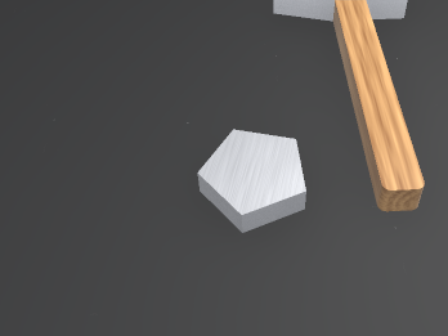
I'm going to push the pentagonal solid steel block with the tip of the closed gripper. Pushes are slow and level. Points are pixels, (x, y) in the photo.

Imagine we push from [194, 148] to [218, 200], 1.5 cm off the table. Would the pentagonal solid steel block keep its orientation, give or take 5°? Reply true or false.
false
